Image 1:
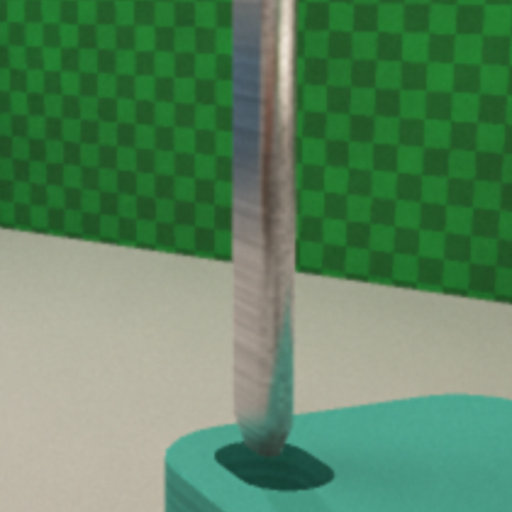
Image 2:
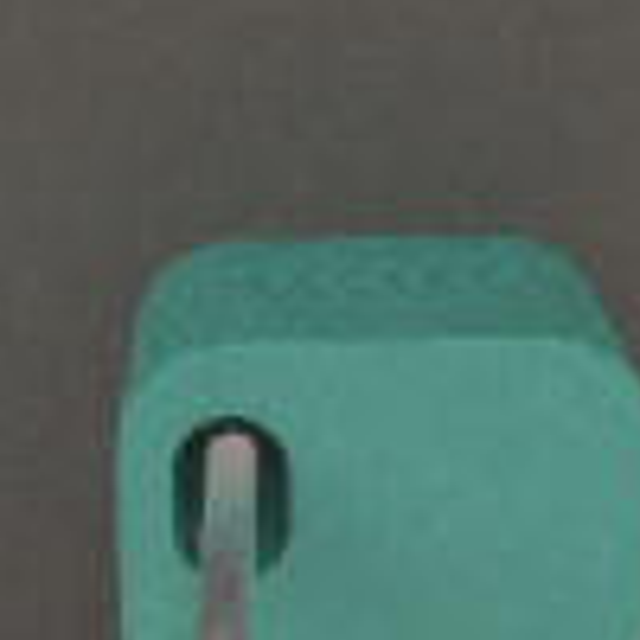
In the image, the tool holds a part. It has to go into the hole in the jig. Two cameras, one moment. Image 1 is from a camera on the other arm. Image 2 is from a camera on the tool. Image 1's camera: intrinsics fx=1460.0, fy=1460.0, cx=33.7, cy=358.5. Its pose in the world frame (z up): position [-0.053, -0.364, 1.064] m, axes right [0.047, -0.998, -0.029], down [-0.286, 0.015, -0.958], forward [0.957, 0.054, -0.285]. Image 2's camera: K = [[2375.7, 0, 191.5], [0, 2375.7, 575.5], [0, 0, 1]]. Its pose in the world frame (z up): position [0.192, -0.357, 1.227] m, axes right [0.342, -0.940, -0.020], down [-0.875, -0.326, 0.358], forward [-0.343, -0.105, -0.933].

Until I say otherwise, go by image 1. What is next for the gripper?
Move the part 3.1 mm nearer to the camera. Then guide it straight in.
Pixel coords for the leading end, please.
(262,448)
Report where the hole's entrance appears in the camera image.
(273,464)
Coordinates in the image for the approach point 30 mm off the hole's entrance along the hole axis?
(277,225)
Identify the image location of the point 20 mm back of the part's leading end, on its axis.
(263,293)
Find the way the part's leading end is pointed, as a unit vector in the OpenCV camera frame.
[0.04, 0.96, 0.28]
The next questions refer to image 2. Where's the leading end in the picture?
(233,472)
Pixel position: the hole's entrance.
(231,500)
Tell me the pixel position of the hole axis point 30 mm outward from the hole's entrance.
(230,610)
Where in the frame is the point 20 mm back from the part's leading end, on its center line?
(230,539)
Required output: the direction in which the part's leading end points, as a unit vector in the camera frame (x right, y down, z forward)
[0.03, -0.35, 0.94]
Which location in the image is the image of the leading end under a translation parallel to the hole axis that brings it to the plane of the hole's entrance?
(233,469)
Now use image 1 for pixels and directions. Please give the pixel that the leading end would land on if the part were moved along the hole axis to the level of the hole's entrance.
(262,455)
